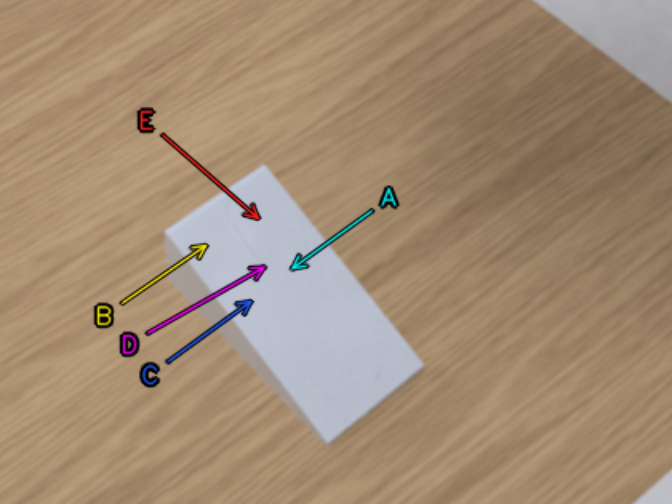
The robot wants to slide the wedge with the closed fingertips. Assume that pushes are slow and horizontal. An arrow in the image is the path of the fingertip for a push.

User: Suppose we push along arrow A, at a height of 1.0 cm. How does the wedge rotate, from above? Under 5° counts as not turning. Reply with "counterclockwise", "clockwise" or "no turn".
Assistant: no turn
